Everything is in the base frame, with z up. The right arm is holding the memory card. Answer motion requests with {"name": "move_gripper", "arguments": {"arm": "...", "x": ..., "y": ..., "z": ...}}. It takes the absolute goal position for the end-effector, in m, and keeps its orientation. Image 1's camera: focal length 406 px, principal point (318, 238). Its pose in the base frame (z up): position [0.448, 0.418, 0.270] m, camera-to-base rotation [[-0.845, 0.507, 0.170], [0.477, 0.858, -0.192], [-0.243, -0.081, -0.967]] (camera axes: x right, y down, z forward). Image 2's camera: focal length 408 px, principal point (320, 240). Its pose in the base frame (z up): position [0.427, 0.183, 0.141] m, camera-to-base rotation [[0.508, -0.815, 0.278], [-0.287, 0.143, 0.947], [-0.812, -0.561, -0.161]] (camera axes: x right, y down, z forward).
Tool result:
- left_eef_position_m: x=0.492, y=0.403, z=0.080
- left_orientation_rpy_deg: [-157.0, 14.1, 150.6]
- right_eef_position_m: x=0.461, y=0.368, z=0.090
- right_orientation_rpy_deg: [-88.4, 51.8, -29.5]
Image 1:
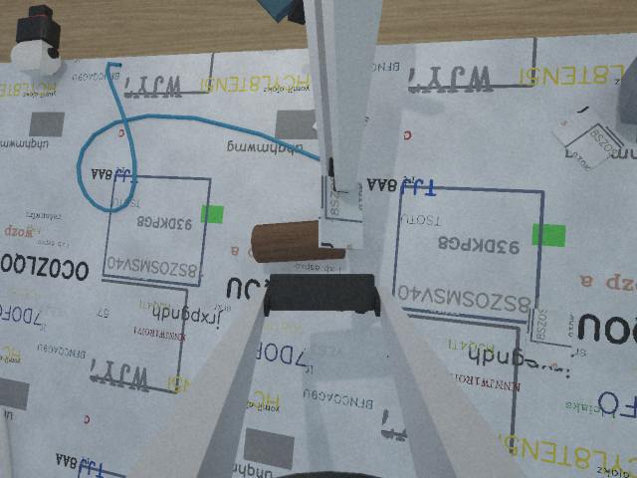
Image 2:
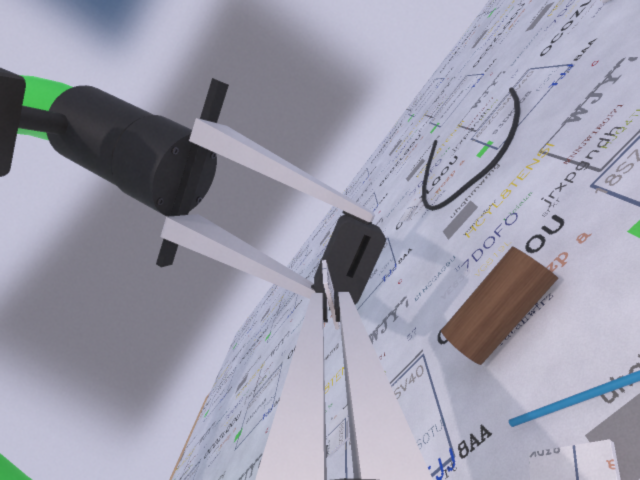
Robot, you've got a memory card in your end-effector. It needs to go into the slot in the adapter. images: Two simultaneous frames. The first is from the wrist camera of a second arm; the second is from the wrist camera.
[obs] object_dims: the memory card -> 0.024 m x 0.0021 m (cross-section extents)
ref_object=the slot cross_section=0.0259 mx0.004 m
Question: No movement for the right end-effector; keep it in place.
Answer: {"name": "move_gripper", "arguments": {"arm": "right", "x": 0.461, "y": 0.368, "z": 0.090}}

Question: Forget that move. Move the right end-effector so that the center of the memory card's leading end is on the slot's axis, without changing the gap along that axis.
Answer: {"name": "move_gripper", "arguments": {"arm": "right", "x": 0.476, "y": 0.360, "z": 0.082}}
